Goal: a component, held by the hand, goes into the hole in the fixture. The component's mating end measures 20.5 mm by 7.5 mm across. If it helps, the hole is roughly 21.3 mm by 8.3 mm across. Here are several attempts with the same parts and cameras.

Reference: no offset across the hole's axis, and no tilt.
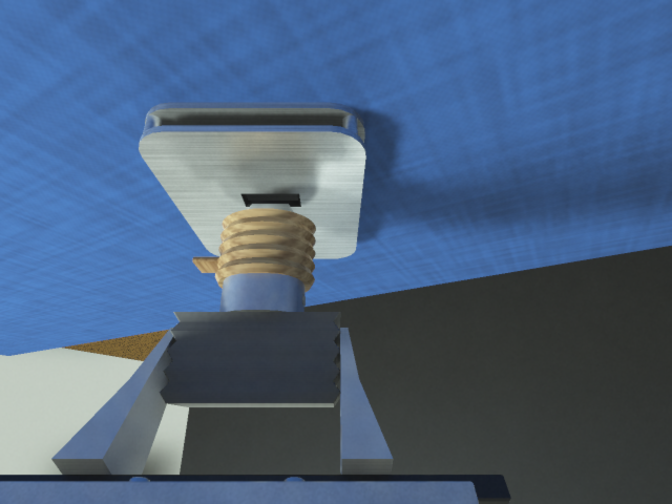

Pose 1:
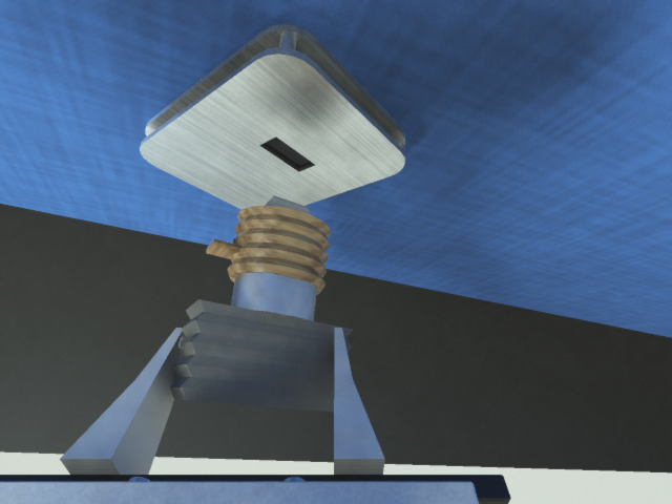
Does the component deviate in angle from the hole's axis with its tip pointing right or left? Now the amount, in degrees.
0.3 deg right
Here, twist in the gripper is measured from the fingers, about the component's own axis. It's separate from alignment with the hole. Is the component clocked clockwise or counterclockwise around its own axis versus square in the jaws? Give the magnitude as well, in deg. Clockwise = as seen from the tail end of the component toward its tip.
30.2 deg clockwise
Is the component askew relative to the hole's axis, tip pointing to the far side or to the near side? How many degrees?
0.3 deg to the far side
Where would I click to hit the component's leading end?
(288, 203)
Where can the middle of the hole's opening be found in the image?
(288, 155)

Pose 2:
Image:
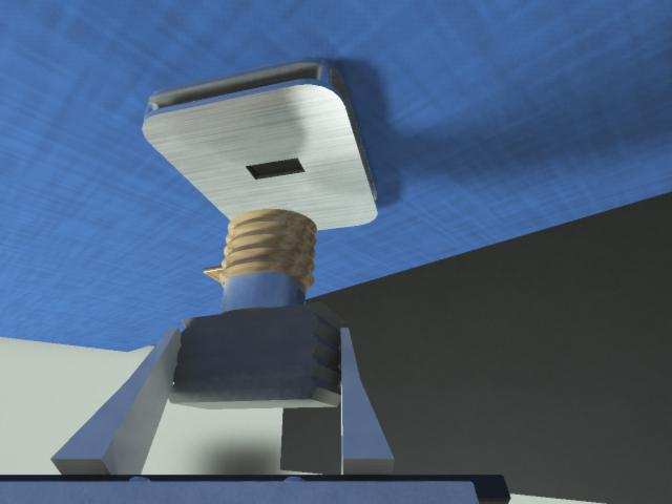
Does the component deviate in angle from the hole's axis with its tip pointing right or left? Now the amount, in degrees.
2.1 deg right
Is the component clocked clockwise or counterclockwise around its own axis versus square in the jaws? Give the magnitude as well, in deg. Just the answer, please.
22.6 deg counterclockwise
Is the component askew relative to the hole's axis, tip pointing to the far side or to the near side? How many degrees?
3.1 deg to the far side
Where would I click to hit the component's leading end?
(274, 210)
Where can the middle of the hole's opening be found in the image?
(275, 169)

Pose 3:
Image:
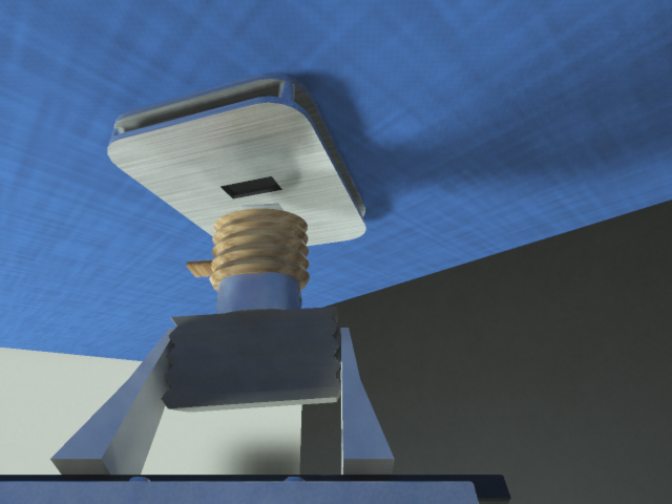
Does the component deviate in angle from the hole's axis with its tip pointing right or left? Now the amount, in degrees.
3.2 deg left
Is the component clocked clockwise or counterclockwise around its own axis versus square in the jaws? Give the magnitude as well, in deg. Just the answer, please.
0.0 deg
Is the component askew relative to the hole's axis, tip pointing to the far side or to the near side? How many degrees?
1.8 deg to the far side
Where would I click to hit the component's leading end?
(261, 207)
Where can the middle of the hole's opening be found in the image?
(251, 188)

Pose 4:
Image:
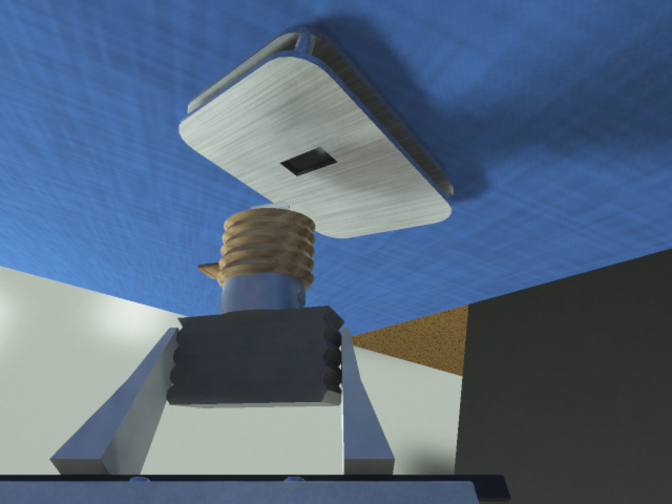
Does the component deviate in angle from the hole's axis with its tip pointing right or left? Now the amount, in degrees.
11.0 deg left
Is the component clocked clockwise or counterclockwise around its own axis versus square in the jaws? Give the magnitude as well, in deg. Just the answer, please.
15.5 deg counterclockwise
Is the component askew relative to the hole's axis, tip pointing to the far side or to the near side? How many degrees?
5.3 deg to the far side
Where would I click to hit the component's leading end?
(271, 207)
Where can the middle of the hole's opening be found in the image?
(307, 162)

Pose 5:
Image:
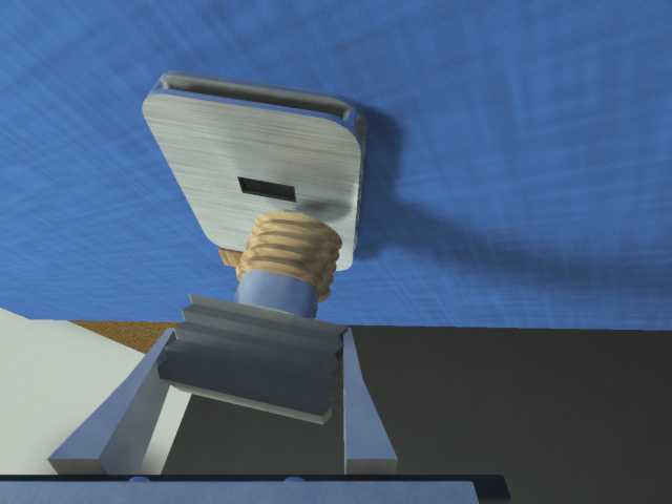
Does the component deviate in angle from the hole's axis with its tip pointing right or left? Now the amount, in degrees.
0.2 deg left
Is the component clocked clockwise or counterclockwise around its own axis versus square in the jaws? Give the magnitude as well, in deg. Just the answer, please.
0.6 deg clockwise
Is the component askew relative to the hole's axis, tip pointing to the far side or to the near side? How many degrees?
0.0 deg
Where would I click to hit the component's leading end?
(303, 216)
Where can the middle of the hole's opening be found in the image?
(267, 189)

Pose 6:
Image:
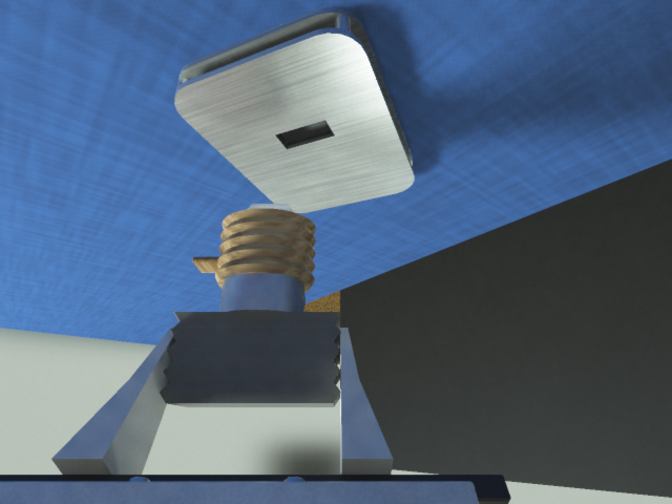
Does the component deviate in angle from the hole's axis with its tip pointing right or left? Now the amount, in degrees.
0.3 deg right
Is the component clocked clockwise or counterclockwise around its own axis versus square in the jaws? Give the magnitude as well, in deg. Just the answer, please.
0.0 deg
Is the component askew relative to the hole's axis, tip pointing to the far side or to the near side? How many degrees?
0.6 deg to the far side
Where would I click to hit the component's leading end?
(271, 207)
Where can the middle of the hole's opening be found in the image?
(305, 135)
